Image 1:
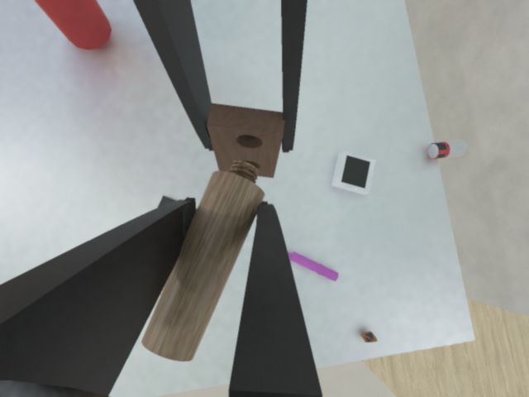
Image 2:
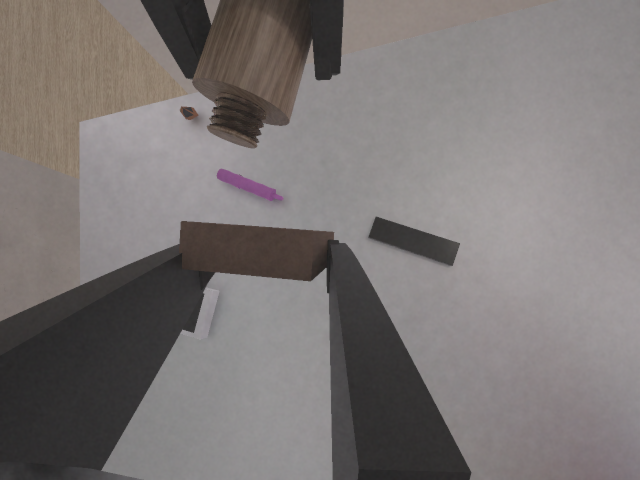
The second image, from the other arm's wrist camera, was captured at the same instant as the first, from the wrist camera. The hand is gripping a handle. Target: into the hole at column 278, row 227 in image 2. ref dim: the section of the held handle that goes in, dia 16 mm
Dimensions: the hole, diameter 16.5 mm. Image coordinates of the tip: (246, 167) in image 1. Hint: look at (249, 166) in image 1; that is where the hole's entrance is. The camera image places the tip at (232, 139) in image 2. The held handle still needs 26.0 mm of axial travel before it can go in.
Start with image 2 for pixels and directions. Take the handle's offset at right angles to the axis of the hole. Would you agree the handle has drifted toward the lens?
Yes
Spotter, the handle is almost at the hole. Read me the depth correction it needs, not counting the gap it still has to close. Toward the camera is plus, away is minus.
-51 mm
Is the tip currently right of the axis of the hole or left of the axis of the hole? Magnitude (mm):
left, 19 mm
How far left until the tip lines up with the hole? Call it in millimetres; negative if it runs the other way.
-19
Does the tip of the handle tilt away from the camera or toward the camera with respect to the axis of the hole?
away
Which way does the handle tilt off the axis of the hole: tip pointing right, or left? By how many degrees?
left, 13 degrees
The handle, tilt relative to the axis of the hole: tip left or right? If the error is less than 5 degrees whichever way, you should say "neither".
left
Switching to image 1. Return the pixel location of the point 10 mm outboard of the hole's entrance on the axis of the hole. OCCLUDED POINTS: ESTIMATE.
(247, 178)
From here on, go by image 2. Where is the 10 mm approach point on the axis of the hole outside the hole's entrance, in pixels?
(280, 206)
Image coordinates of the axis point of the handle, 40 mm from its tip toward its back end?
(271, 9)
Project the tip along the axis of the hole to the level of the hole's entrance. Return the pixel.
(226, 224)
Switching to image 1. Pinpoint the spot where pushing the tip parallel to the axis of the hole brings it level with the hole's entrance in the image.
(252, 126)
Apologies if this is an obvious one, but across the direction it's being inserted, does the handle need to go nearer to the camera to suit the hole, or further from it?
further
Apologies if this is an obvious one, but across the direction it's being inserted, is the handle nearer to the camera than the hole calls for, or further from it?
nearer
